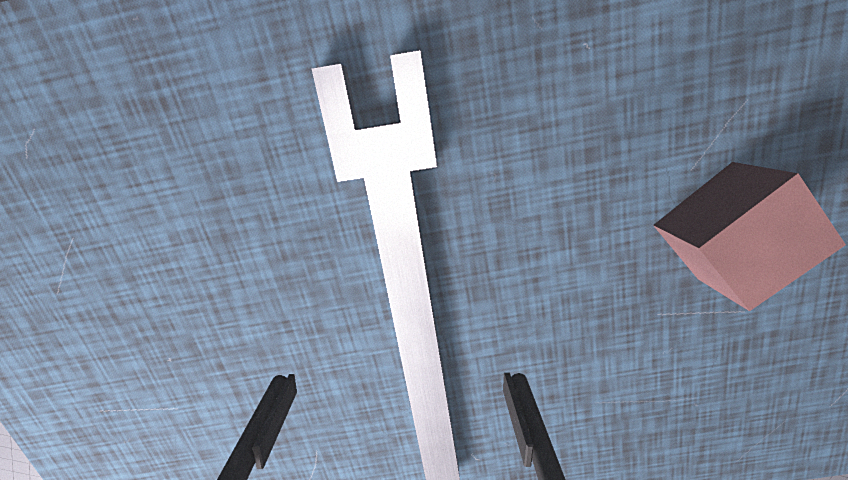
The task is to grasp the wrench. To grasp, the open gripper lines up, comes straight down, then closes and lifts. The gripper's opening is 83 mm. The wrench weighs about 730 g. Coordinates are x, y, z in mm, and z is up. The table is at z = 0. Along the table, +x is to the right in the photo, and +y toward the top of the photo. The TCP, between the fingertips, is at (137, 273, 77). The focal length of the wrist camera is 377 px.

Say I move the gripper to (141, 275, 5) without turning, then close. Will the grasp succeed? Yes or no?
Yes

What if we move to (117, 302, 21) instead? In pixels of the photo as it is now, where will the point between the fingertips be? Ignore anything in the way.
(367, 263)

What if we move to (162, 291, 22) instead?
(453, 282)

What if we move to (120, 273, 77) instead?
(358, 382)

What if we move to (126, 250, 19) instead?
(387, 345)

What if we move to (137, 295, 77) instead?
(398, 334)

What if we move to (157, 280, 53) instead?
(447, 334)

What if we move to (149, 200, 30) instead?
(427, 430)
